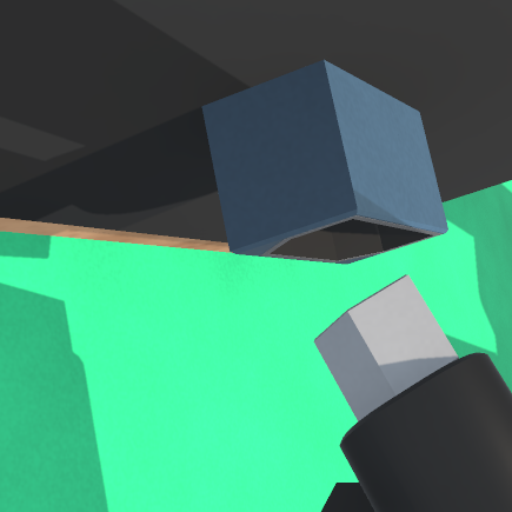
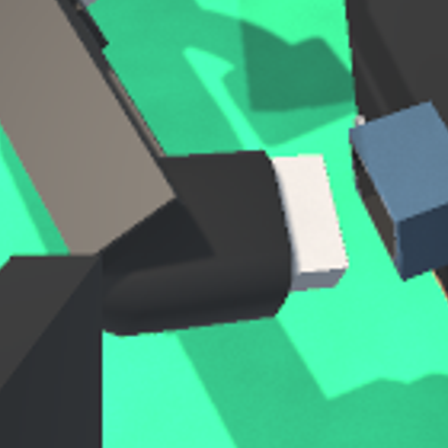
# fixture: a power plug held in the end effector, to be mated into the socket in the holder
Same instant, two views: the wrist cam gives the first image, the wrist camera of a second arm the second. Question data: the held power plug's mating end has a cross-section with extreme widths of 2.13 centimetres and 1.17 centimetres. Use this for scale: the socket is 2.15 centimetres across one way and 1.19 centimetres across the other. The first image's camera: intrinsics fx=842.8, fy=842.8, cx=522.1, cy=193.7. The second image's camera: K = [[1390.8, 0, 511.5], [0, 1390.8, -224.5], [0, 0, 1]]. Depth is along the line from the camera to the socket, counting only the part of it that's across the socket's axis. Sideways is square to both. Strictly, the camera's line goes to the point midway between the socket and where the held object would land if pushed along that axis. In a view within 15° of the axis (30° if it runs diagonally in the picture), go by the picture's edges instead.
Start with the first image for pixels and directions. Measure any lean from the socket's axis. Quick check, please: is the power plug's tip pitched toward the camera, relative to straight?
No
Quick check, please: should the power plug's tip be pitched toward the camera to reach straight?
Yes
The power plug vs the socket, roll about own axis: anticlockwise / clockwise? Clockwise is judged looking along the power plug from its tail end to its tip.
clockwise
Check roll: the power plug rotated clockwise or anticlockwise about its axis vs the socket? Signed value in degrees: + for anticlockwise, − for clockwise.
-20
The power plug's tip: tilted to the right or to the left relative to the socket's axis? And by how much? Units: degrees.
left, 17°
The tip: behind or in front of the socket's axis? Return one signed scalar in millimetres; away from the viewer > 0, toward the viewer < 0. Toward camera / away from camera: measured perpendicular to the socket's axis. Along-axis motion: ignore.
1
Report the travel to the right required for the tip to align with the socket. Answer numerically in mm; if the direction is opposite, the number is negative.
-1
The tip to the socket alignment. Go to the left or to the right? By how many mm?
left, 1 mm
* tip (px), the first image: (374, 322)
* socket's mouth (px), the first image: (351, 242)
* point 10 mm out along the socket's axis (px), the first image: (370, 329)
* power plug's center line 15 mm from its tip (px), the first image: (442, 440)
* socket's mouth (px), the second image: (373, 204)
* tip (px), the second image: (325, 225)
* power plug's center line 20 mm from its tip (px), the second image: (214, 236)
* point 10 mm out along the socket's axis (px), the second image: (320, 223)
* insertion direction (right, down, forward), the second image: [0.90, -0.24, 0.36]
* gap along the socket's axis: 9 mm
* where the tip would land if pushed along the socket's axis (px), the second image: (375, 207)
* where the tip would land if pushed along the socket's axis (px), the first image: (356, 243)
